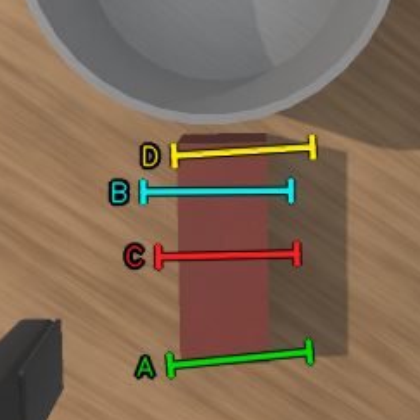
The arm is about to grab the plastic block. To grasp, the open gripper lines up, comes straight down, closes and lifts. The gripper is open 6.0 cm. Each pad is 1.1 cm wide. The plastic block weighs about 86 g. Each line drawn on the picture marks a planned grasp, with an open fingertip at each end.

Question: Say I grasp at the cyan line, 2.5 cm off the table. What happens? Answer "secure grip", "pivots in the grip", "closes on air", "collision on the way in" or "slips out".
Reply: secure grip
